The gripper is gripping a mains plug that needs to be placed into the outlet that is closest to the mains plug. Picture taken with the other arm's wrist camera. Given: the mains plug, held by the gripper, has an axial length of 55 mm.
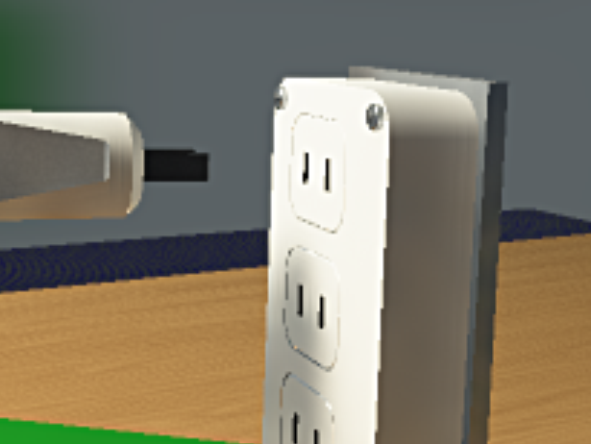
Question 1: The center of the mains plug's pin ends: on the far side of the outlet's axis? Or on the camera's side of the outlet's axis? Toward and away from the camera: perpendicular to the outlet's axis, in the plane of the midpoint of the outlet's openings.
far side
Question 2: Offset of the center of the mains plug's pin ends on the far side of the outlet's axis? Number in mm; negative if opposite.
9.3
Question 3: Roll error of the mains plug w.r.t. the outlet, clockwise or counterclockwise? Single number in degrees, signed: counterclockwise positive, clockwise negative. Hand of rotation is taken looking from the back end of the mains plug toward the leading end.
2
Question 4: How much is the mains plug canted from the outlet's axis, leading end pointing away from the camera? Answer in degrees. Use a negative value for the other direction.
-4
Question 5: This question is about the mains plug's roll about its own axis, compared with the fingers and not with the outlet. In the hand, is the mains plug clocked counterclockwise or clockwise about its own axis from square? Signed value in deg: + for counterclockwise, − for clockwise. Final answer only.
-5
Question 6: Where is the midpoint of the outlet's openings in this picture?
[316, 171]
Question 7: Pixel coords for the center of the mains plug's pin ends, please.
[201, 164]
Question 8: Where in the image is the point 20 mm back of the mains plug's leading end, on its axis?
[113, 165]
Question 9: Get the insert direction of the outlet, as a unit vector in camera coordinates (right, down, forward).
[0.88, 0.00, 0.48]
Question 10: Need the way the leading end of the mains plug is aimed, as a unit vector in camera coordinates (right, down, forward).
[0.91, 0.01, 0.42]
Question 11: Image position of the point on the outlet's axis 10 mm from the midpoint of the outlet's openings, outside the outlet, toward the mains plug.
[276, 172]
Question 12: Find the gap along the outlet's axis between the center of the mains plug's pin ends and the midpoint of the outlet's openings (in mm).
24.6 mm
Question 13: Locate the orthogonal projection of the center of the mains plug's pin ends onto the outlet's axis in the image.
[214, 173]
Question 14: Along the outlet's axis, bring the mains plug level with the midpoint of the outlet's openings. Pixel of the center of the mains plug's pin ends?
[300, 163]
